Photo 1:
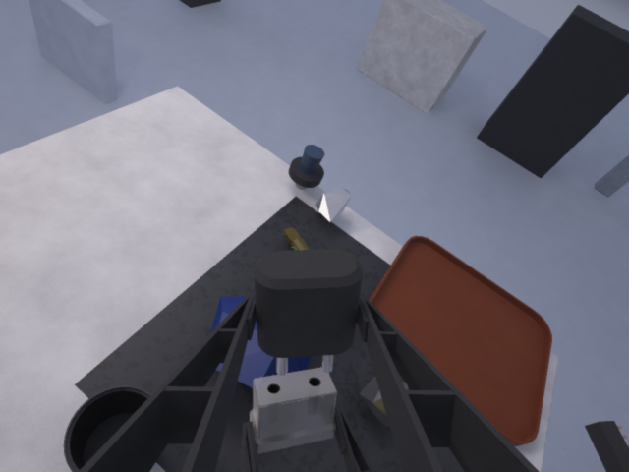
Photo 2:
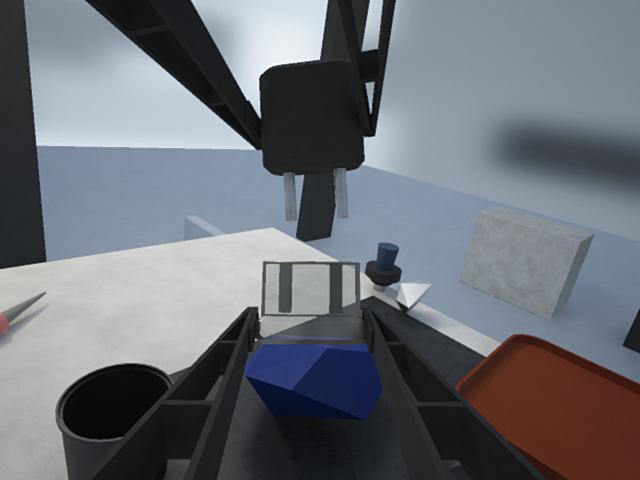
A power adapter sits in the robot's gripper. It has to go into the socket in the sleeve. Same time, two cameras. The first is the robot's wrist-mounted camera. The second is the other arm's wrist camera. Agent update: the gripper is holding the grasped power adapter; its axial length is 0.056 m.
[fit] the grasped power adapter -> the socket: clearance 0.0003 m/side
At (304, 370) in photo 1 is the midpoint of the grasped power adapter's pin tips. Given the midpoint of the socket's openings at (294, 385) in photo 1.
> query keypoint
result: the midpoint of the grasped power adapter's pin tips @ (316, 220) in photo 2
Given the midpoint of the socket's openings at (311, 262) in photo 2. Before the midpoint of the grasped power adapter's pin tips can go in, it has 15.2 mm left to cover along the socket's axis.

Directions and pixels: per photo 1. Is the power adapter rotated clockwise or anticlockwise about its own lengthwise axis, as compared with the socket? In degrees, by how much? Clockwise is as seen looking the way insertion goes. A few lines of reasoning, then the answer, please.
Across its tip, its midline runs from (277, 372) to (332, 368)
Matched to the socket, that would run from (277, 376) to (331, 364)
So it's rolled about 10° clockwise
=> Clockwise, 10°

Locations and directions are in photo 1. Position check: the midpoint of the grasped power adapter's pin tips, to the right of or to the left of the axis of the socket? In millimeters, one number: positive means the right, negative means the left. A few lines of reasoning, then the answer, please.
Tip at (304, 370), socket at (294, 385)
Gap along the axis ≈ 15.2 mm
Pushed straight in, it lands at (302, 397)
Its miss has a component of 8.9 px to the right
Scale that way ≈ 2.26 px/mm
Offset = 8.9 / 2.26 = 3.9 mm
=> 3.9

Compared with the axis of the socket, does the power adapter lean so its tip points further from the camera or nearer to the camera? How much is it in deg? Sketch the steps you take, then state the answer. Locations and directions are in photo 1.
Tip at (304, 370)
50 mm back along its center line: (308, 276)
If it were straight, that would be at (312, 266)
The difference has a component of 9.1 px nearer to the camera
At about 1.42 px/mm, that's 9.1 / 1.42 = 6.4 mm
Its tail end leans asin(6.4 / 50) = 7° that way, so its tip points further from the camera
=> Further, 7°

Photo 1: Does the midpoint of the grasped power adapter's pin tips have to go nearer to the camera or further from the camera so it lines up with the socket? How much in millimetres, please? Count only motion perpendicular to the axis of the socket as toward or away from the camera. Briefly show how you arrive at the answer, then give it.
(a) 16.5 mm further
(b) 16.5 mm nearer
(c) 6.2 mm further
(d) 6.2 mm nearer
Photo 1: tip at (304, 370), socket at (294, 385)
Photo 2: tip at (316, 220), socket at (311, 262)
Let g be the gap along the axis, d the offset away from photo 1's camera, and s the offset to the right in photo 1
s ≈ 3.9 mm
In photo 1 it looks 5.9 mm out along the axis: 0.69 g + 0.72 d - 0.01 s = 5.9
In photo 2 it looks 15.7 mm out along the axis: 1.0 g - 0.08 d + 0.02 s = 15.7
Solving: g = 15.1 mm, d = -6.2 mm
=> c

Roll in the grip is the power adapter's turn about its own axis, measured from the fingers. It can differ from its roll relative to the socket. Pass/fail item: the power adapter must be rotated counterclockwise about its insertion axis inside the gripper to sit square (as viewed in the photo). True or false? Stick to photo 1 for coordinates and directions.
False
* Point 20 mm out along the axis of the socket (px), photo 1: (296, 350)
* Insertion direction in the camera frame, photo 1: [-0.06, 0.91, 0.42]
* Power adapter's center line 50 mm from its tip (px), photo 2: (309, 86)
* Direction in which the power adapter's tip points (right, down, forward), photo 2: [0.05, 1.00, -0.03]
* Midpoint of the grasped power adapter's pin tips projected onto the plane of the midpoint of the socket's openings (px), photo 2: (316, 261)

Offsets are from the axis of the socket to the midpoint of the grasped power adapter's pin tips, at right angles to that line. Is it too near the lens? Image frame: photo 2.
Yes

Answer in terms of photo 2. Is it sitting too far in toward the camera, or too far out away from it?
Too far in toward the camera
